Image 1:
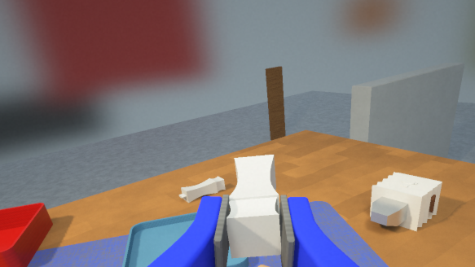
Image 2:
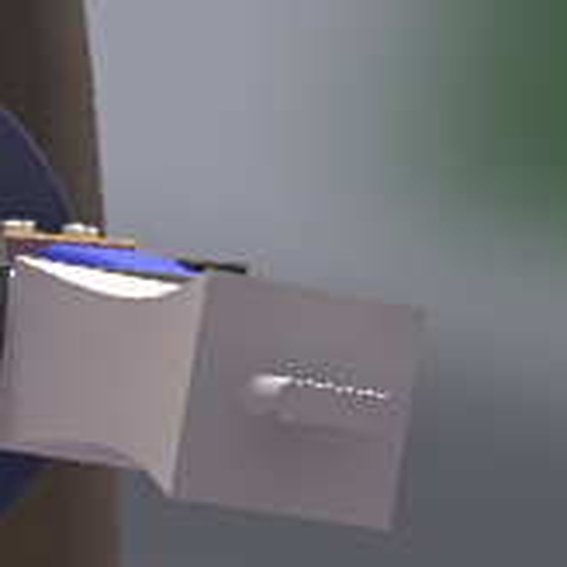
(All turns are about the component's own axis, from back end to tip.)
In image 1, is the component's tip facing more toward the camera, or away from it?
away
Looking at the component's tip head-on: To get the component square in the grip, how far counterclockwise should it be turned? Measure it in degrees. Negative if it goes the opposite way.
6
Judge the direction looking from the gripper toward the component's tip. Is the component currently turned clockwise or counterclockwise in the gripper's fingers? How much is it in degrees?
6° counterclockwise
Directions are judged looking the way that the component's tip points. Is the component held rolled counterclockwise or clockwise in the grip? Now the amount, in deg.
6° counterclockwise
